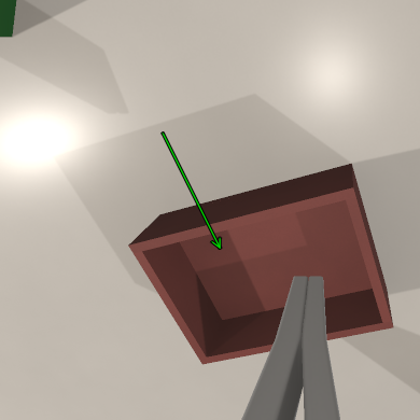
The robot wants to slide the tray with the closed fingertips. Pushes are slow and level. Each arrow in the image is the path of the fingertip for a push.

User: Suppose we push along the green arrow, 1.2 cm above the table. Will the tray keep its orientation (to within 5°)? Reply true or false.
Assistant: false

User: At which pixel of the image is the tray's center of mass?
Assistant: (274, 264)

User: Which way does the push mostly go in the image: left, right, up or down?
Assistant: down
